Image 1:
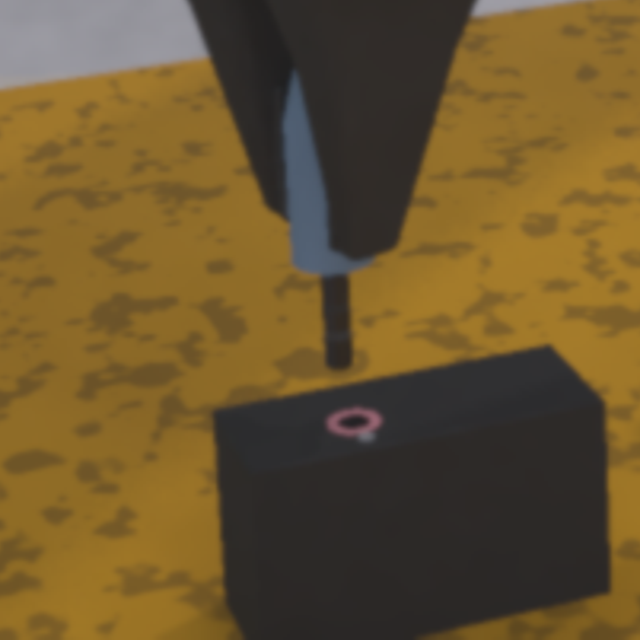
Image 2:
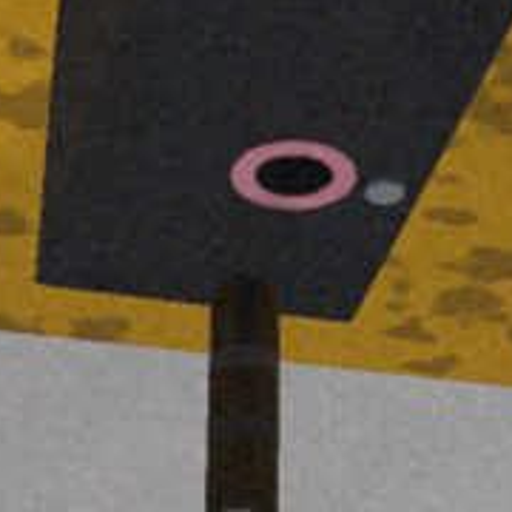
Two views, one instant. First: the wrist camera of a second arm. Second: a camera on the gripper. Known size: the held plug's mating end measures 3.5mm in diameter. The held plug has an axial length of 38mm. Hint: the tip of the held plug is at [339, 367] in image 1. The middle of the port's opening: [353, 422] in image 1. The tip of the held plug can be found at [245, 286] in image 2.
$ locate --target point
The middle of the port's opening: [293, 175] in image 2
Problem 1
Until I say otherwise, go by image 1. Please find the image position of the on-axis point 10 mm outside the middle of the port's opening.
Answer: [349, 344]
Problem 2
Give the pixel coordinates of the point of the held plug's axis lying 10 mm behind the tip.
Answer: [335, 289]
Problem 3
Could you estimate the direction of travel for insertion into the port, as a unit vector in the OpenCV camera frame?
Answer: [0.03, 0.98, 0.21]
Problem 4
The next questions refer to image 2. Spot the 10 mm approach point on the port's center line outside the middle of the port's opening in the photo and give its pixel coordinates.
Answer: [293, 351]
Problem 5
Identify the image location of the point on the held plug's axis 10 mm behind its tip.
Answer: [242, 476]
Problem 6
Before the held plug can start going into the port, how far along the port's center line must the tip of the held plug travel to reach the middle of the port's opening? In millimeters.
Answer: 6.3 mm
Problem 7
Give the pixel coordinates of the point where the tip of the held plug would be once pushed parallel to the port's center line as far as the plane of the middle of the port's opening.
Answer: [247, 177]
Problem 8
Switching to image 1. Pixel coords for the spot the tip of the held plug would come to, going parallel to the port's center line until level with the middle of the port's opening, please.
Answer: [342, 415]
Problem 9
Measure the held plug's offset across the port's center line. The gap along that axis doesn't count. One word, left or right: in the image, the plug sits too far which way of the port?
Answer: left
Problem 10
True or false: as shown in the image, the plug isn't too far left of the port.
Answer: False
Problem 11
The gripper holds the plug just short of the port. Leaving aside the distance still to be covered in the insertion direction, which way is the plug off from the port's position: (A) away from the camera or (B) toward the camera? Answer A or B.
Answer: A
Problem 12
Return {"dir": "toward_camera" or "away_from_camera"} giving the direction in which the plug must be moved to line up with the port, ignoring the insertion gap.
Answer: {"dir": "toward_camera"}
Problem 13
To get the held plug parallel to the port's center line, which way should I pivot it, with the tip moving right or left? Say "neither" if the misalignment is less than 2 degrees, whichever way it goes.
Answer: neither
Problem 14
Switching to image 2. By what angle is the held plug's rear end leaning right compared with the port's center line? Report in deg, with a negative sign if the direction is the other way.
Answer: 0
